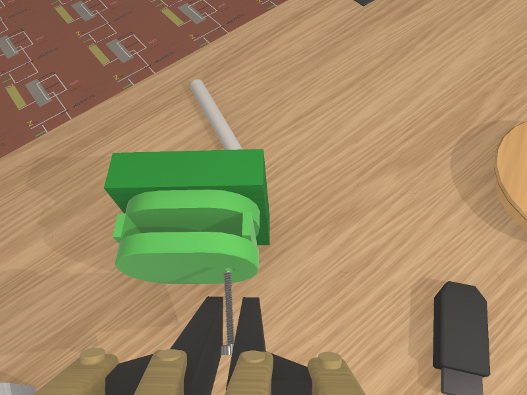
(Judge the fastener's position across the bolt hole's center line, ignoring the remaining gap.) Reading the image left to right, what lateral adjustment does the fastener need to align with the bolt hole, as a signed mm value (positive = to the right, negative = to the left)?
+1.0 mm
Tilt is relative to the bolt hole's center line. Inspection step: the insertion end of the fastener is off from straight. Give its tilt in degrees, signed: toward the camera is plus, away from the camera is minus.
13°
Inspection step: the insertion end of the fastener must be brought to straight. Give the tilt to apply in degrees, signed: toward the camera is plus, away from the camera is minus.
-13°
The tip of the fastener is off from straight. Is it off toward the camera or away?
toward
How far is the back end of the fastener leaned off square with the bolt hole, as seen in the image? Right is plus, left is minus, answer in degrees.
6°
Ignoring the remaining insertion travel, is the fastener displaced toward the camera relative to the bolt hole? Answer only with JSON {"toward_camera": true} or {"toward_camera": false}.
{"toward_camera": true}
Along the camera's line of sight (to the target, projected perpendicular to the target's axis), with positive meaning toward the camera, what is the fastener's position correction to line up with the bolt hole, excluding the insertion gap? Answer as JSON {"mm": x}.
{"mm": -8.5}
